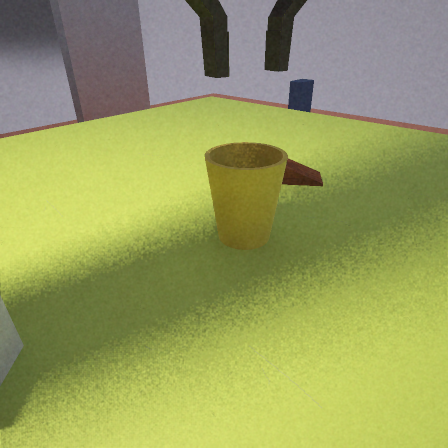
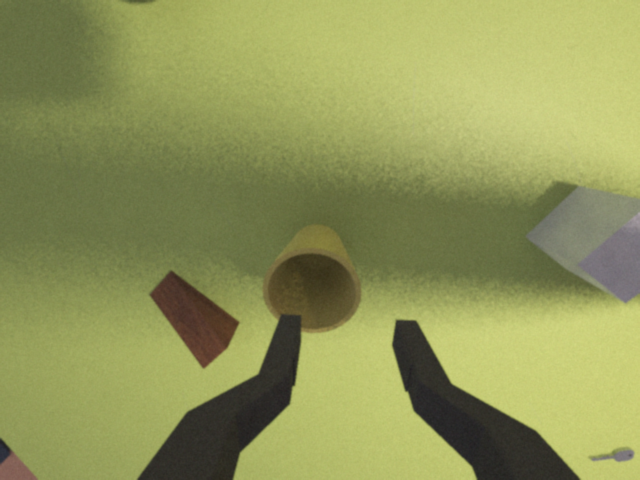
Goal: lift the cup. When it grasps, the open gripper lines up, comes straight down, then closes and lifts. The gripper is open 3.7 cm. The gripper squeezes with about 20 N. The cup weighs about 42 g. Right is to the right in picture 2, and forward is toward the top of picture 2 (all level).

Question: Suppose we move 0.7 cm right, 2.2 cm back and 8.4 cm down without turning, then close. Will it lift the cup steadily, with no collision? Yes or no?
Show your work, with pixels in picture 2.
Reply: Open fingertips: (323, 275) and (374, 277)
Their height above the table: 5.0 cm
Way in: clear.
The fingers overlap it by 2.3 cm from their tips.
Width at the pads: 0.5 cm
Once gripped, the pads press on it about 15° from head-on.
Weight: about 42 g
Center of mass: (315, 266), 2.8 cm horizontally from the middle of where it's gripped
The pads can hold that.
Answer: Yes

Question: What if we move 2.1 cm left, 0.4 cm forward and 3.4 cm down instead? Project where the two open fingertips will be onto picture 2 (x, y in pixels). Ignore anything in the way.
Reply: (268, 277) and (339, 280)

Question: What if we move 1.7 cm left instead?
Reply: (260, 327) and (351, 331)
